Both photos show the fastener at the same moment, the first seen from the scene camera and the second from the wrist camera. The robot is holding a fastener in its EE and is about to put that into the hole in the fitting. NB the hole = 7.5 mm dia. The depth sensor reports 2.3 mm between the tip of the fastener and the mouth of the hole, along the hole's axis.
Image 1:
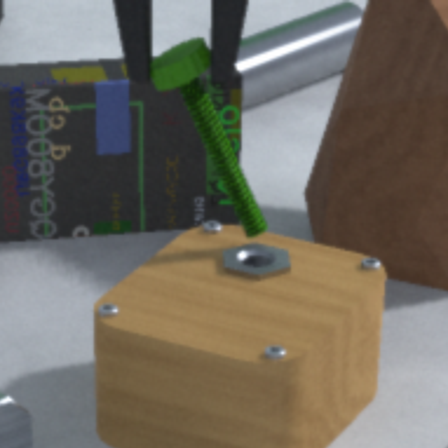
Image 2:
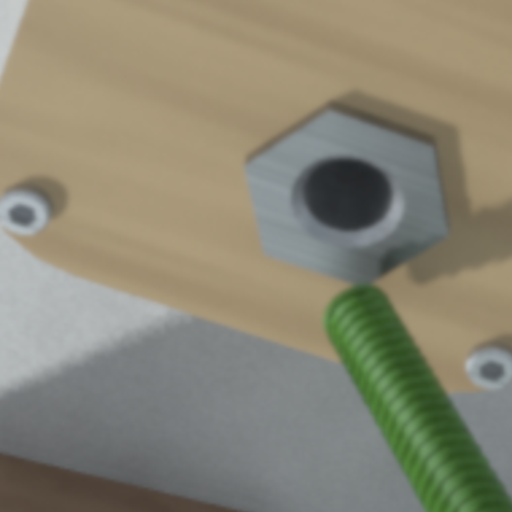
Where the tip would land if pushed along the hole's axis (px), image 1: (257, 241)
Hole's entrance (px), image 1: (256, 258)
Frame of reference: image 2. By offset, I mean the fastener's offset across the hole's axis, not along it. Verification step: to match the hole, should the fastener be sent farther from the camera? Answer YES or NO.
NO
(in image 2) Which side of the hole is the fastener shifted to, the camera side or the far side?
The far side, 9.2 mm.
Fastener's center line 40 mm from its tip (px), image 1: (185, 73)
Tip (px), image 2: (354, 311)
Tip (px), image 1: (257, 232)
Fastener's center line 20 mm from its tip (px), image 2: (451, 475)
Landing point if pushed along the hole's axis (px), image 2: (356, 293)
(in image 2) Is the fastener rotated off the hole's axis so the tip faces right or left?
Left
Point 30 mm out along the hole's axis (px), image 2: (305, 471)
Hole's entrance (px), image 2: (347, 201)
